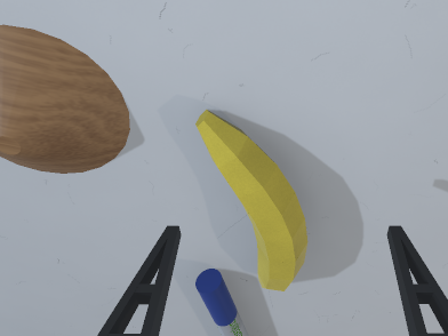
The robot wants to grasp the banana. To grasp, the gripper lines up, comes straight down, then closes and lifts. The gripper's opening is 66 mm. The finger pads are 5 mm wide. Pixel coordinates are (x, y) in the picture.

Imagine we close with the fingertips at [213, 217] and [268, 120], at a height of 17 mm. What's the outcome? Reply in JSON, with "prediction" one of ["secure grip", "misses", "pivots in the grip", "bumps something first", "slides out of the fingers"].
{"prediction": "slides out of the fingers"}
